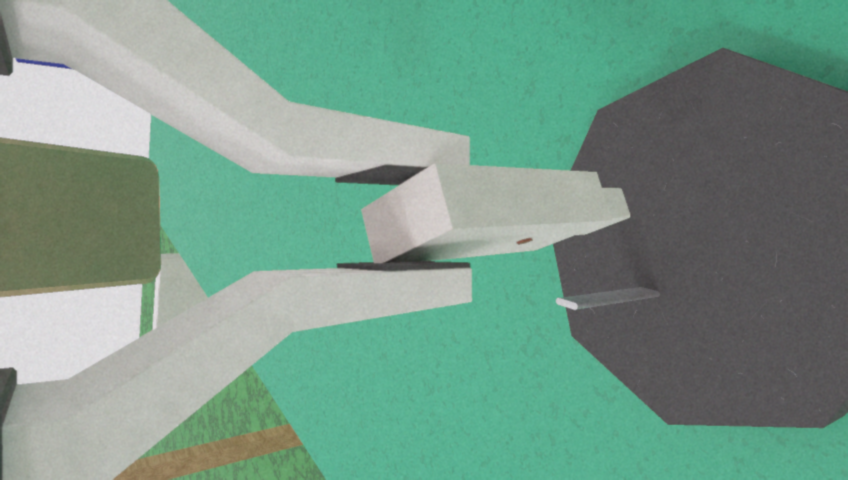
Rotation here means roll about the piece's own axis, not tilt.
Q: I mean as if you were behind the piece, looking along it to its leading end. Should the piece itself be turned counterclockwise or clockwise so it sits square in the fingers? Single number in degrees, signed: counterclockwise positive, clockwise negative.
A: -17
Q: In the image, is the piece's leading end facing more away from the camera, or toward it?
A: away
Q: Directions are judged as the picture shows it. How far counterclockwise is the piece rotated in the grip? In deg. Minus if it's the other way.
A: 17
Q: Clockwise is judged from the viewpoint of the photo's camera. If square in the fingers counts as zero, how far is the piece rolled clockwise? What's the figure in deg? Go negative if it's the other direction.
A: -17
